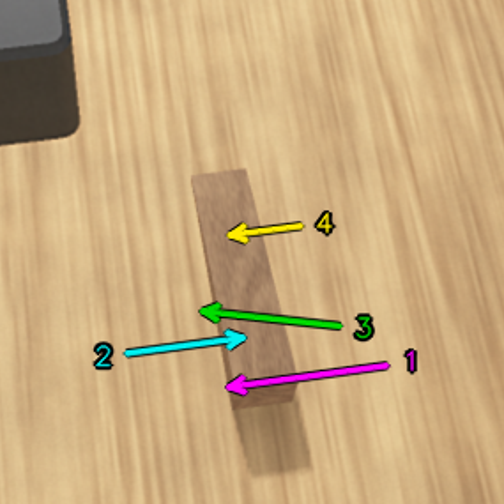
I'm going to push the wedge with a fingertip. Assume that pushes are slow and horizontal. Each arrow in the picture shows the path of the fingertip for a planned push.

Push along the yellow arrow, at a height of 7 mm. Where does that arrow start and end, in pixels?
From [300, 226] to [230, 235]

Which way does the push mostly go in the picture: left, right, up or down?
left

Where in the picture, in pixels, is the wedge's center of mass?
[246, 308]

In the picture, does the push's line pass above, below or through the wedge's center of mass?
Above it

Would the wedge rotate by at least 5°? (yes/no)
yes
